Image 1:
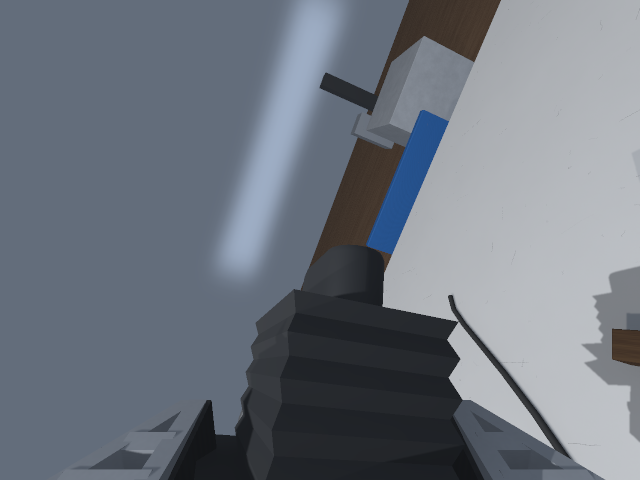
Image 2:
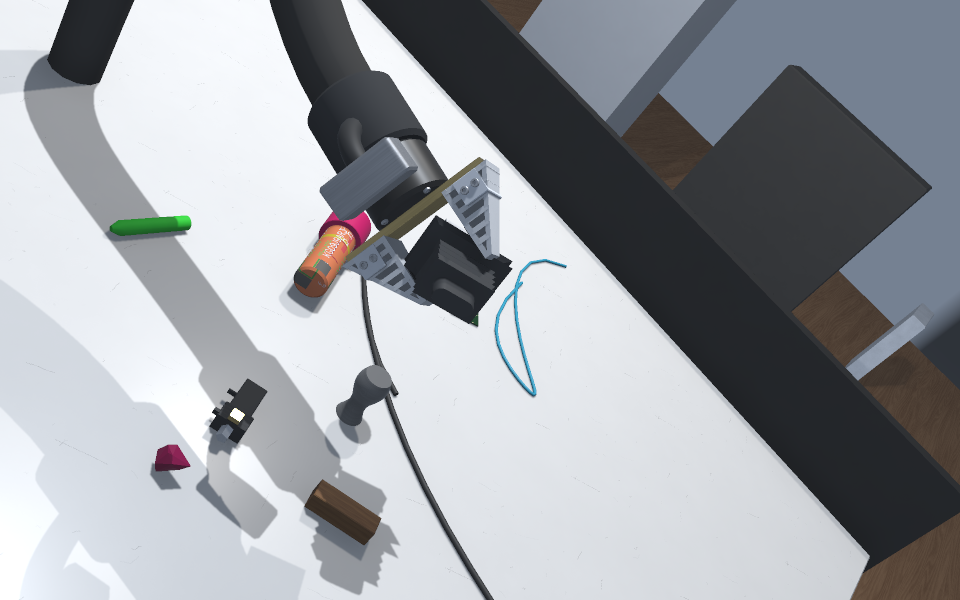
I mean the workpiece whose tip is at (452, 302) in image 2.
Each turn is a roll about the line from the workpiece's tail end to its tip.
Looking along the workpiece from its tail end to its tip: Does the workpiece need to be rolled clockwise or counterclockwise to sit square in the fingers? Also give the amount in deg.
Counterclockwise, 19 deg
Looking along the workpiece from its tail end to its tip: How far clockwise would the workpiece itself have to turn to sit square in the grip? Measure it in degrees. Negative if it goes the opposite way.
-19
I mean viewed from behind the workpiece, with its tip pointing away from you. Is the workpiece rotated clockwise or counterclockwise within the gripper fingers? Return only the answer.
Clockwise
